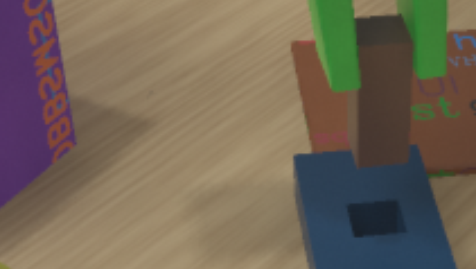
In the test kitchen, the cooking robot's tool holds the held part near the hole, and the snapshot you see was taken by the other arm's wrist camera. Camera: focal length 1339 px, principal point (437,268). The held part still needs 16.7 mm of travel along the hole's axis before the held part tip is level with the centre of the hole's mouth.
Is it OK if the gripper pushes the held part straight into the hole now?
Not yet. Turn the held part 2.2 deg clockwise, as seen from its tail end. Then slide it straight in.
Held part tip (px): (377,150)
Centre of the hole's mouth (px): (376,218)
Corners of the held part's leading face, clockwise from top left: (347,137), (397,132), (408,162), (357,168)
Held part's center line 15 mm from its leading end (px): (379,83)
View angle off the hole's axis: 51.2 deg
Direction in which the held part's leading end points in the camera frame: [-0.05, 0.76, 0.65]
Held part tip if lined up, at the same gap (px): (377,149)
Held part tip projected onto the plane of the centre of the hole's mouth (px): (376,219)
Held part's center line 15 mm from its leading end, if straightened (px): (378,83)
